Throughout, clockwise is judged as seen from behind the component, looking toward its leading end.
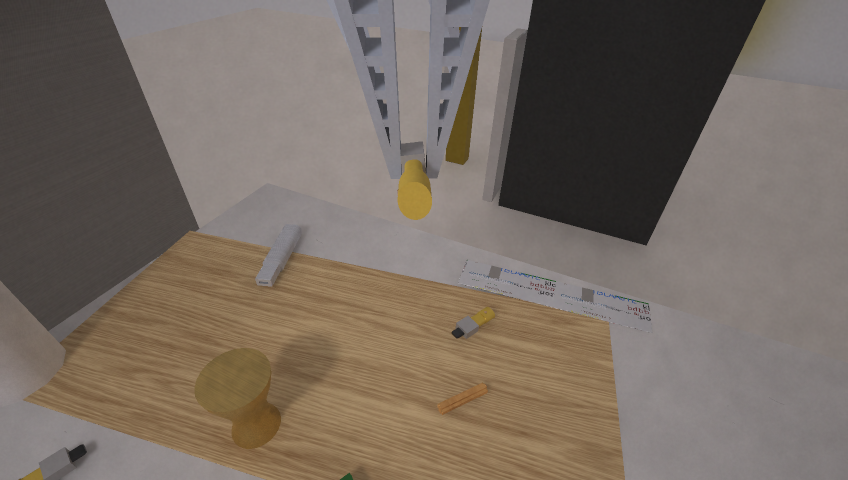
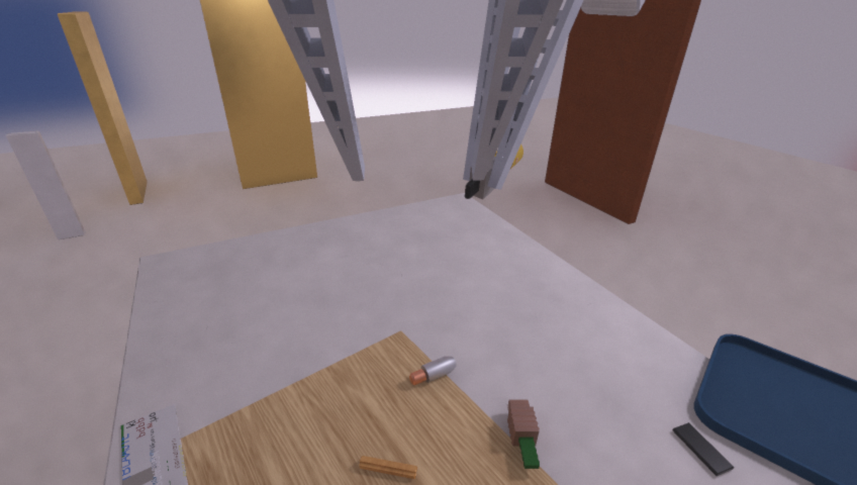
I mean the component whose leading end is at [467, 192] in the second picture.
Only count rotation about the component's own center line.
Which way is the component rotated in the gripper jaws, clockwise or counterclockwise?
Counterclockwise
